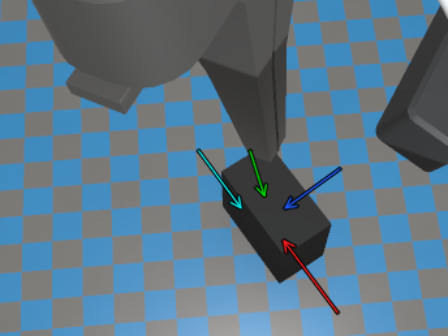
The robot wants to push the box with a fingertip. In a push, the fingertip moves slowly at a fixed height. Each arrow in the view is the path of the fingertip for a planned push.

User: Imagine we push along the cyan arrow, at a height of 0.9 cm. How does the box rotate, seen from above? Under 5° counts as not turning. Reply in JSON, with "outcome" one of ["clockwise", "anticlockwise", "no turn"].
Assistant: {"outcome": "anticlockwise"}

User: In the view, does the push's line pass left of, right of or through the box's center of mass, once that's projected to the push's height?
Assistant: Left of it

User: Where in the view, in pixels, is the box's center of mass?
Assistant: [273, 214]

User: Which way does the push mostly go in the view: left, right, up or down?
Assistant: down

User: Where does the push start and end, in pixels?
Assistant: From [198, 150] to [240, 207]
